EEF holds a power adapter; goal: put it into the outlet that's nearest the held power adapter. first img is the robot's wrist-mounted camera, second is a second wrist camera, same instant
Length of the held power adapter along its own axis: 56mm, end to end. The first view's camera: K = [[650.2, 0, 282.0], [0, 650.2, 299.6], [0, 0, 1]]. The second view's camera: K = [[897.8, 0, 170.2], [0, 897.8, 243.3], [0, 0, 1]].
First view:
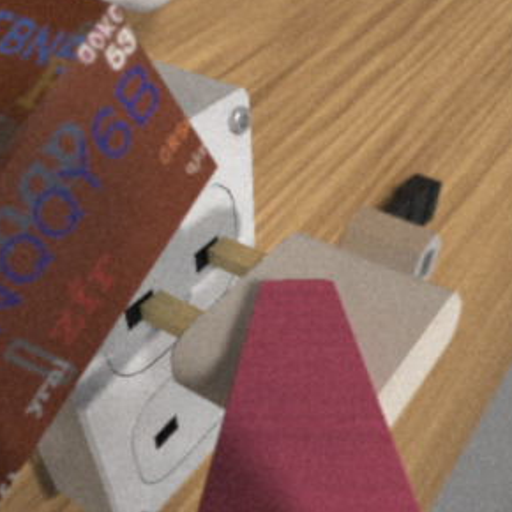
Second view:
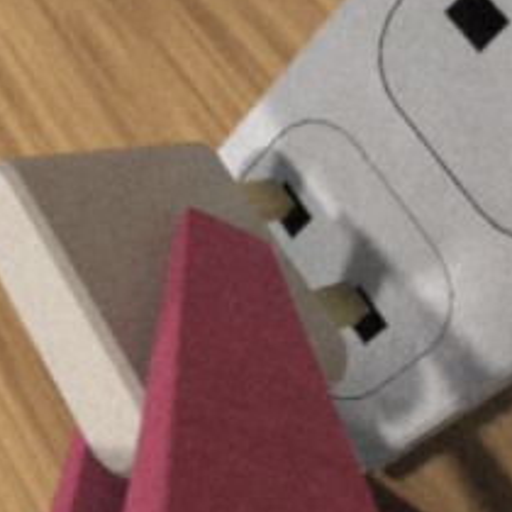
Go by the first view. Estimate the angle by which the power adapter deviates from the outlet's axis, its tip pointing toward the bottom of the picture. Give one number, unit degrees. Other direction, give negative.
1

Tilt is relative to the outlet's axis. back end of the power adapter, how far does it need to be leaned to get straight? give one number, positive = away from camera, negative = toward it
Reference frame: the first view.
+2°

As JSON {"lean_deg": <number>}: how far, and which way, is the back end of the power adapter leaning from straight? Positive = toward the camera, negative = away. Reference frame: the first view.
{"lean_deg": 2}

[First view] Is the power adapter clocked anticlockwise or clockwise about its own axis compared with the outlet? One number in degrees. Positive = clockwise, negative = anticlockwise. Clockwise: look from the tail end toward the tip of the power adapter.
-1

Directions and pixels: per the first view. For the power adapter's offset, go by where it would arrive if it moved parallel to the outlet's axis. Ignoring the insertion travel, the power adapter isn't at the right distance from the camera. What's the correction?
Bring it closer to the camera.

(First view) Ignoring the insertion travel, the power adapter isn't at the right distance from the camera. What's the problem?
It's too far from the camera.

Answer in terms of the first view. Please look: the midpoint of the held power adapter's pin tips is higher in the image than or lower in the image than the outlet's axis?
Higher

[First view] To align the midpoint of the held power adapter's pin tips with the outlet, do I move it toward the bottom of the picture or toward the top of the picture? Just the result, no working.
Down

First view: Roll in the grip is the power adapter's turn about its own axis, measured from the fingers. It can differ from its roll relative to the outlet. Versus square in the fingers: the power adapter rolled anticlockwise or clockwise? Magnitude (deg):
0°

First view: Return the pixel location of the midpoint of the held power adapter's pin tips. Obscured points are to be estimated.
(184, 275)

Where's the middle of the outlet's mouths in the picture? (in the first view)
(175, 280)

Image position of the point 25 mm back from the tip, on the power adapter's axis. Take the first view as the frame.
(275, 317)

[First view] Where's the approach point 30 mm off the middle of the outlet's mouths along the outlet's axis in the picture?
(288, 337)

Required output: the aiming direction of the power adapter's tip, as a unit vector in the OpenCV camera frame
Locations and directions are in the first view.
[-0.82, -0.37, 0.44]

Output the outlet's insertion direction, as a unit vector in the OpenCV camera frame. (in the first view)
[-0.82, -0.39, 0.41]

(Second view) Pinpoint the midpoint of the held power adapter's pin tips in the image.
(315, 248)

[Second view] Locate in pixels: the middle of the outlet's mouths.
(324, 261)

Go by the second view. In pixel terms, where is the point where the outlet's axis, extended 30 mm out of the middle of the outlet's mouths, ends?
(205, 288)

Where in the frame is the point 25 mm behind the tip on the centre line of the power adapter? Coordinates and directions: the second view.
(215, 272)

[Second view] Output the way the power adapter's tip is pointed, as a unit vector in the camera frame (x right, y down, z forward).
[0.71, -0.14, 0.68]

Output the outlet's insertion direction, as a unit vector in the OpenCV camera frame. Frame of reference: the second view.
[0.70, -0.12, 0.71]

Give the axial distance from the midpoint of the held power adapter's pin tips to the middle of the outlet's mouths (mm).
0.2 mm

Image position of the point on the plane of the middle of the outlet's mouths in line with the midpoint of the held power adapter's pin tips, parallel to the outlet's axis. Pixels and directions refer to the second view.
(316, 248)

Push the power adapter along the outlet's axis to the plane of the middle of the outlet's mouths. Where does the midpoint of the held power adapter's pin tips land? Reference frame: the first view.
(183, 274)

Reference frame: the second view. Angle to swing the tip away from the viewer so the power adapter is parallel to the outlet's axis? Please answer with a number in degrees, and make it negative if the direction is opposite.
2

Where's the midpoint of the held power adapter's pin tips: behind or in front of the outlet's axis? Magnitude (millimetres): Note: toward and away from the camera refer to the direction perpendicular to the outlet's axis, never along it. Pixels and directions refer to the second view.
Behind, 1.0 mm
